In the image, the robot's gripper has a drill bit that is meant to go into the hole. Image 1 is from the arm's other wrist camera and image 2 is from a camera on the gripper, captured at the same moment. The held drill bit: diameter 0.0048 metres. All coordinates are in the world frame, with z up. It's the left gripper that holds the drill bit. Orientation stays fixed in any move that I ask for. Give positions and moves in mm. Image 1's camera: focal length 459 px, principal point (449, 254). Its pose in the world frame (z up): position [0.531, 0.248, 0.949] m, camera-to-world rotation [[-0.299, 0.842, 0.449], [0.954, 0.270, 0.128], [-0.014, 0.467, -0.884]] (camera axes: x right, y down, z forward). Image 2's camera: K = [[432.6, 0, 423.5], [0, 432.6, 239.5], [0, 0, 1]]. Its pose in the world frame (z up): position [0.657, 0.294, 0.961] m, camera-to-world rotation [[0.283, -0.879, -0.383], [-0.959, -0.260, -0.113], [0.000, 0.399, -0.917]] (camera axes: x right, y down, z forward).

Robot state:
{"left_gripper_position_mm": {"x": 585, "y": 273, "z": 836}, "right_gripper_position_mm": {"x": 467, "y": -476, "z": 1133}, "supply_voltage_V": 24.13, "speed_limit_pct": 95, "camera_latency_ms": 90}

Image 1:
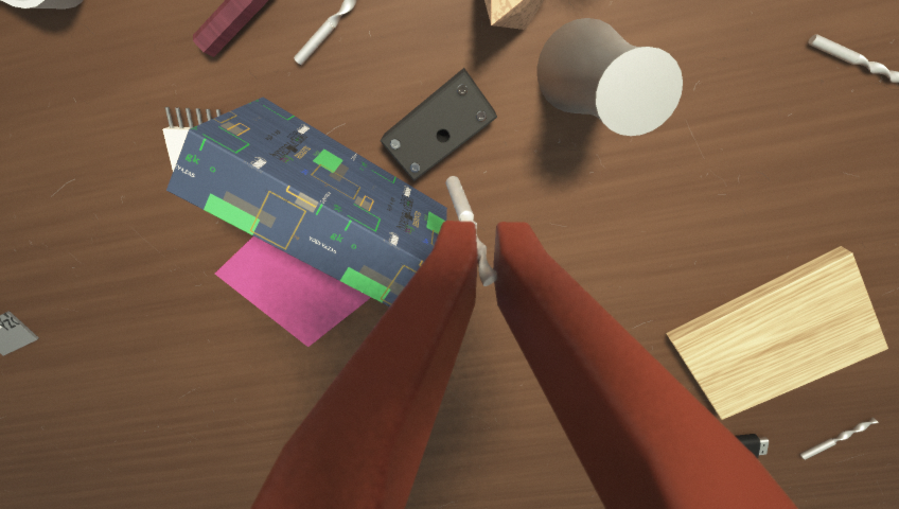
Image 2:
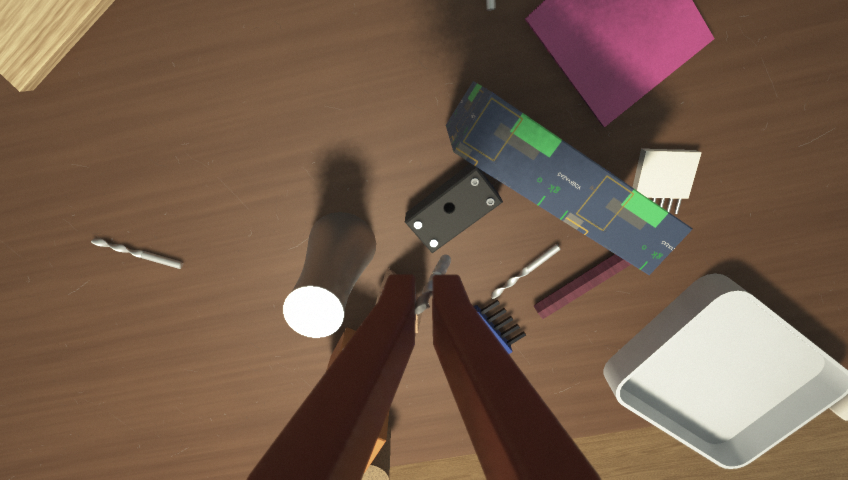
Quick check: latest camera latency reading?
90 ms
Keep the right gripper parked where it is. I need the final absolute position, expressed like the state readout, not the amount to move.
{"x": 467, "y": -476, "z": 1133}
